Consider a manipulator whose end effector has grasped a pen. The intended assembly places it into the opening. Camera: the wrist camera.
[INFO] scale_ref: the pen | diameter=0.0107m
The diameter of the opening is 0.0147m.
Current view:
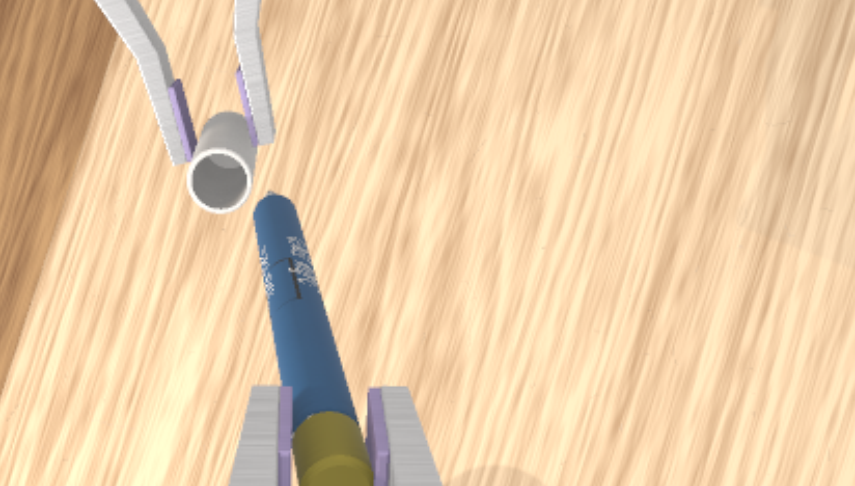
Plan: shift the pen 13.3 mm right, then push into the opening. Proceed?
No. That move goes the wrong way. Swing the pen's back end 4.9° left, pivoting on its leading end. Move the pen 13.3 mm left. Then guide it straight in.
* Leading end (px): x=269, y=192
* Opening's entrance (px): x=219, y=181
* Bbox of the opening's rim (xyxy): [191, 153, 247, 209]
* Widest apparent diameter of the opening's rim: 57 px
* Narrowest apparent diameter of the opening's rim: 54 px
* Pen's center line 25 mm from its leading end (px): x=276, y=220
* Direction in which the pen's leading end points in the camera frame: [-0.09, -0.49, 0.87]
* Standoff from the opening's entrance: 2.4 mm
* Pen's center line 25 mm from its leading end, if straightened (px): x=267, y=221
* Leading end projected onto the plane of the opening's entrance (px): x=269, y=189
